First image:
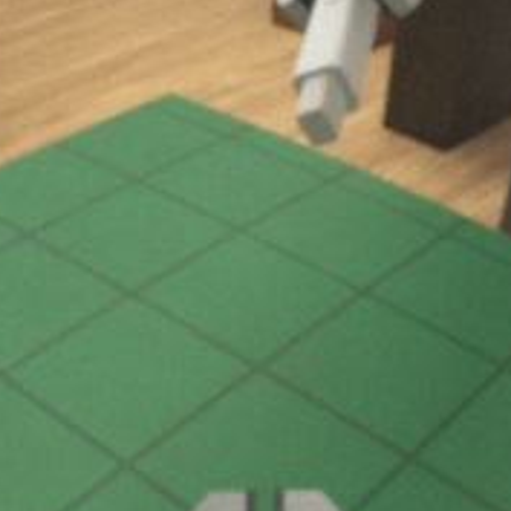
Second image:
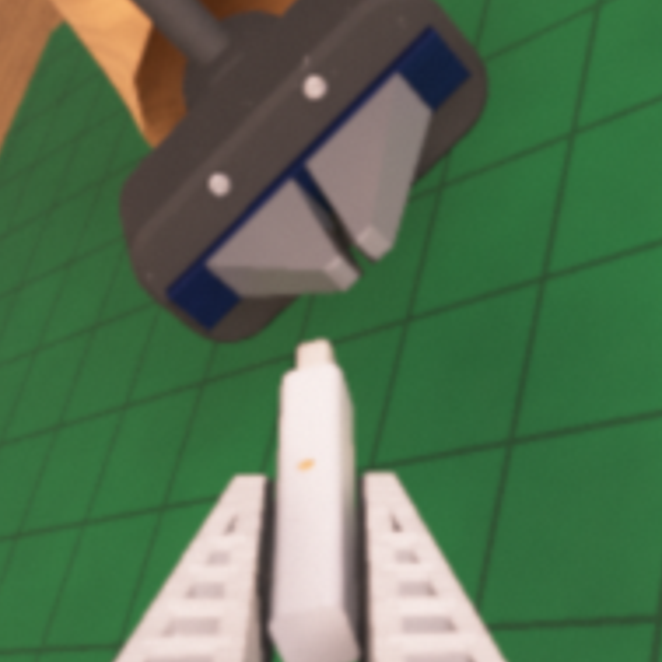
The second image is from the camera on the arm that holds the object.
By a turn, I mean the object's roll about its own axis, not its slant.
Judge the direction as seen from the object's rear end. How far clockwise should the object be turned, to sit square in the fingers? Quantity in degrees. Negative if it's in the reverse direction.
15
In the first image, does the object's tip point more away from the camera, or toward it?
Toward
